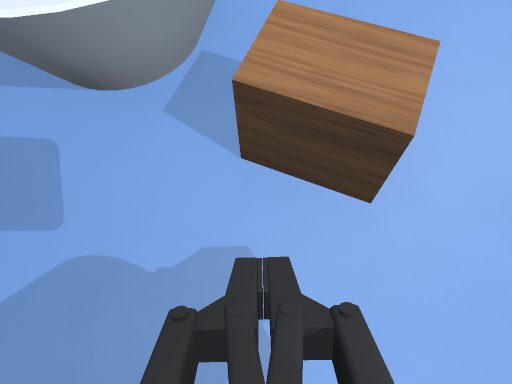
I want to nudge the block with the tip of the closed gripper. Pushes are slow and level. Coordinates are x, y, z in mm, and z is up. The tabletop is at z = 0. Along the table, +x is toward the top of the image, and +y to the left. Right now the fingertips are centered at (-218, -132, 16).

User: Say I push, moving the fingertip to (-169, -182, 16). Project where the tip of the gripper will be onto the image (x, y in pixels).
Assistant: (383, 147)

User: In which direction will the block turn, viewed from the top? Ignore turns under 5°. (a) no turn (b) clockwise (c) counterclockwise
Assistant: c
